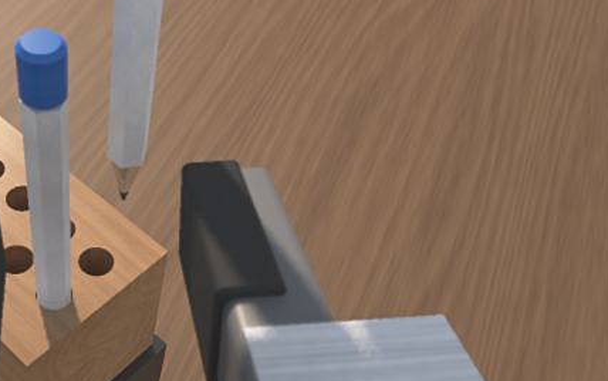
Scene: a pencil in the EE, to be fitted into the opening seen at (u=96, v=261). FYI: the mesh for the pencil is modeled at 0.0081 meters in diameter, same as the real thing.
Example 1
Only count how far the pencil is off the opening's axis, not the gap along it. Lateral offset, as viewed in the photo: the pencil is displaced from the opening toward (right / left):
Right
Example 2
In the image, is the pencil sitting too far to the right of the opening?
Yes
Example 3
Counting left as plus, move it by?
5 mm
